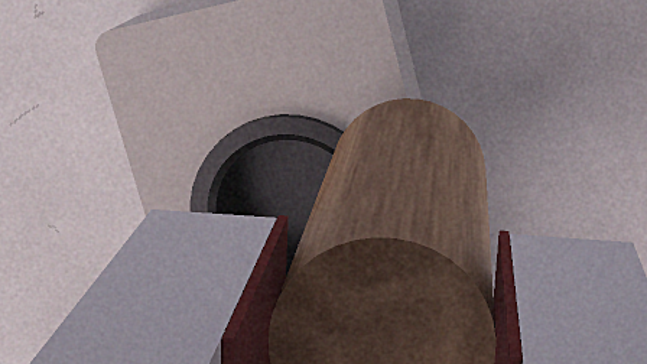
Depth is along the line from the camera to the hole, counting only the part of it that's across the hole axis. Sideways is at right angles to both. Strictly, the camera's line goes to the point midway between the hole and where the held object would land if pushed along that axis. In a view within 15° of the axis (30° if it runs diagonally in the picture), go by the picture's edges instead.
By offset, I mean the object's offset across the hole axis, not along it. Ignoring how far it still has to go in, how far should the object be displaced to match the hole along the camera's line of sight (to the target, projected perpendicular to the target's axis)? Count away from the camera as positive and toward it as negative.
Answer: +15.8 mm
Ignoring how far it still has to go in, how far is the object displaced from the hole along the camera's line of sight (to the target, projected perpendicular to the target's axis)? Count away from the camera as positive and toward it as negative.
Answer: -15.8 mm
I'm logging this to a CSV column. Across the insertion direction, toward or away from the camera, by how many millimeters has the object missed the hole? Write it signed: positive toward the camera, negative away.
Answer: 15.8
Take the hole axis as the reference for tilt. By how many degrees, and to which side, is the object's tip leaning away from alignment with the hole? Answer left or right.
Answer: 2 degrees, left
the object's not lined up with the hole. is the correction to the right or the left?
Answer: to the left
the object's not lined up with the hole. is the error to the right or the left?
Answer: to the right
